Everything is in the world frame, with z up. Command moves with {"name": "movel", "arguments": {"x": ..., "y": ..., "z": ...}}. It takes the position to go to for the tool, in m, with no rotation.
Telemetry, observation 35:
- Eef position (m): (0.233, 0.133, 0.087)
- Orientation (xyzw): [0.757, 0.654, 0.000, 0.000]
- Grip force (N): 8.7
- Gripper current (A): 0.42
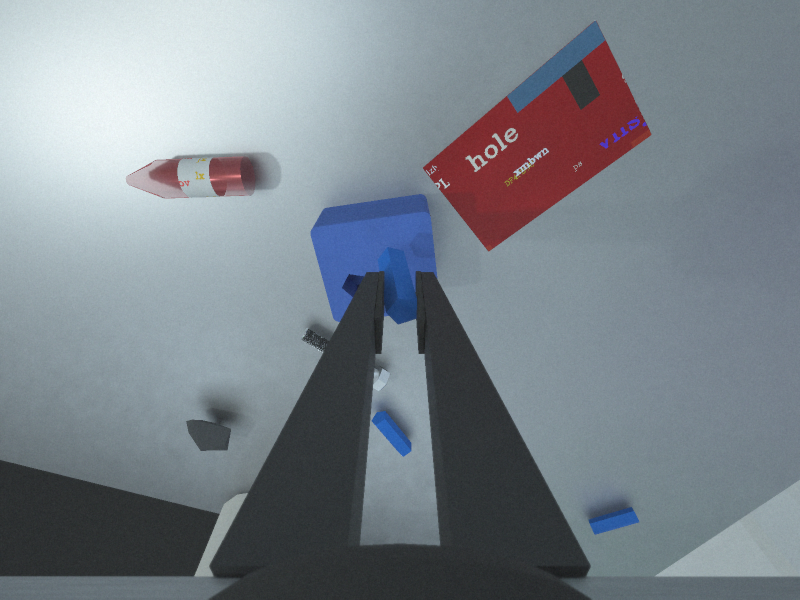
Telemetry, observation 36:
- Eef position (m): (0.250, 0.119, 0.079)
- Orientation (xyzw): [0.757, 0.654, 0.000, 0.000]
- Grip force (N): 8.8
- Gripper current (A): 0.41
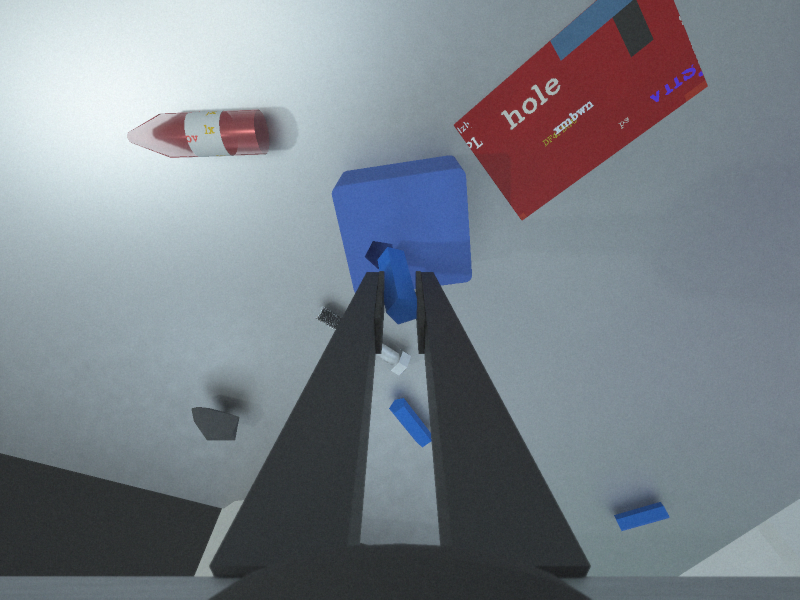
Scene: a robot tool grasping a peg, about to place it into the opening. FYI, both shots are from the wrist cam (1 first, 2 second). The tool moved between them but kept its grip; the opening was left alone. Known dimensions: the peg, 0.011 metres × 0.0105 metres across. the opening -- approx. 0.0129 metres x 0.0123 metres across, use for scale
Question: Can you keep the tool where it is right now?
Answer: {"name": "movel", "arguments": {"x": 0.250, "y": 0.119, "z": 0.079}}
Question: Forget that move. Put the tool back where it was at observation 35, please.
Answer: {"name": "movel", "arguments": {"x": 0.233, "y": 0.133, "z": 0.087}}
